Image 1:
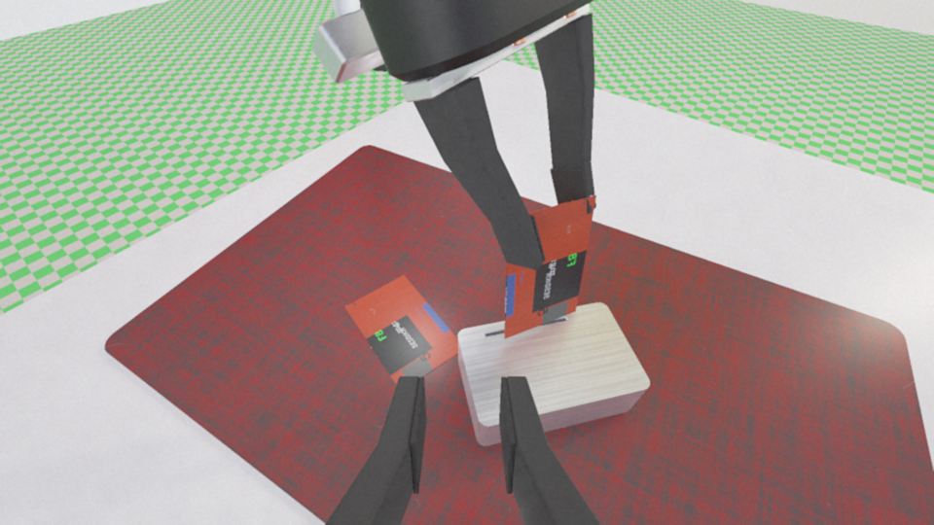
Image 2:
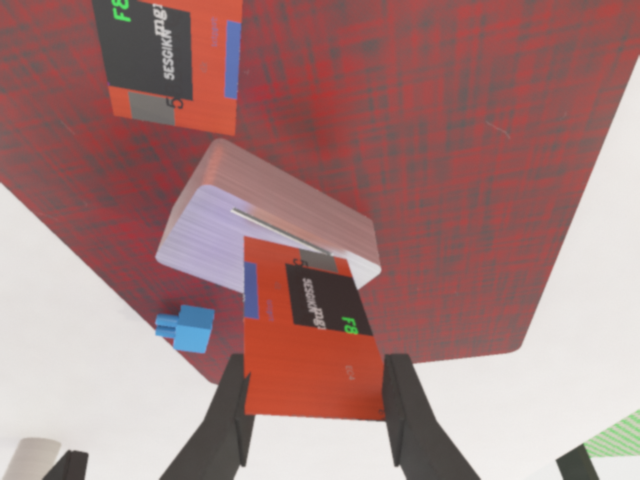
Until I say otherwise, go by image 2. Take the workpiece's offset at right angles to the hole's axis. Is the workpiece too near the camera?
No

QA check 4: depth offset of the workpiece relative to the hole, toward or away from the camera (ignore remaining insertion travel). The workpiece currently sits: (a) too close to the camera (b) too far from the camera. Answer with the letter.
b

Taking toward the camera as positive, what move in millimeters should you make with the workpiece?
6.5 mm

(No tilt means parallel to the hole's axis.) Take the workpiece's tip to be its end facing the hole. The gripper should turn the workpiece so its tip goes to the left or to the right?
So the tip goes to the right.

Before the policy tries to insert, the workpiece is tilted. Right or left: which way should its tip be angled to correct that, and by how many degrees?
Right, 7 degrees

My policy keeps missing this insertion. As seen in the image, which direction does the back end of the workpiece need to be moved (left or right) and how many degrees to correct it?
Left, 7 degrees

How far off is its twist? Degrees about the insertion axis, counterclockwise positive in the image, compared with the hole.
+12

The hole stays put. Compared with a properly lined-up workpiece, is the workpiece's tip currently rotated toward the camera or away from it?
The tip is rotated 10° away from the camera.

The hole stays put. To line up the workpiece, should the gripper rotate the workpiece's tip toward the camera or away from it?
Rotate the tip 10° toward the camera.

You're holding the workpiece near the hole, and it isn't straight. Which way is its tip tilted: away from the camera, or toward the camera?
away

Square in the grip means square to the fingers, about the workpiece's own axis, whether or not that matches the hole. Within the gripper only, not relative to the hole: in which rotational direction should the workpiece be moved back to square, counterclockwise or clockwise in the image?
Counterclockwise

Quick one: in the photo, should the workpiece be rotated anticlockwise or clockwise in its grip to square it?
It should be rotated anticlockwise in its grip.

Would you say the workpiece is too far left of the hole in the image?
No

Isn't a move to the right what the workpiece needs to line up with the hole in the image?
No

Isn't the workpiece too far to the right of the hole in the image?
Yes
